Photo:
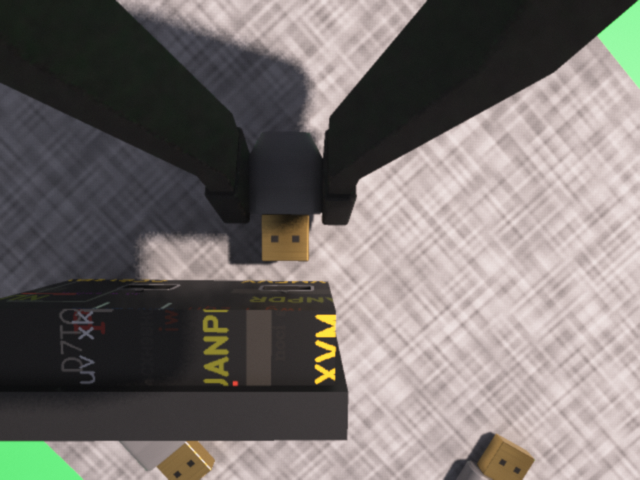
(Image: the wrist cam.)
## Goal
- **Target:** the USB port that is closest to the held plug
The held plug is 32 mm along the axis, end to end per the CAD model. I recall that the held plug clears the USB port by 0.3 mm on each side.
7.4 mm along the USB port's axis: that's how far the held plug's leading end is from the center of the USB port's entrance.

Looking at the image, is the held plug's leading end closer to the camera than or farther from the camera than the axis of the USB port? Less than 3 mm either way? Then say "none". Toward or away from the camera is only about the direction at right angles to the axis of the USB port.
none
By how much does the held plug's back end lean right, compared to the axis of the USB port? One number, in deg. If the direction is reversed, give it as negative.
-0.4
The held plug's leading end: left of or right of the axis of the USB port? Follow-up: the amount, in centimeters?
0.0 cm
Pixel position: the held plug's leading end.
(285, 260)
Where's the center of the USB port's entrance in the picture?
(286, 288)
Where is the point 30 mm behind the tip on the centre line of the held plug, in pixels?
(285, 143)
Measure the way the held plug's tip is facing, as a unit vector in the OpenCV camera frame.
[-0.01, 1.00, 0.07]
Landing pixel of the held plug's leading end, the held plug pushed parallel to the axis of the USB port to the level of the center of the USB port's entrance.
(285, 288)
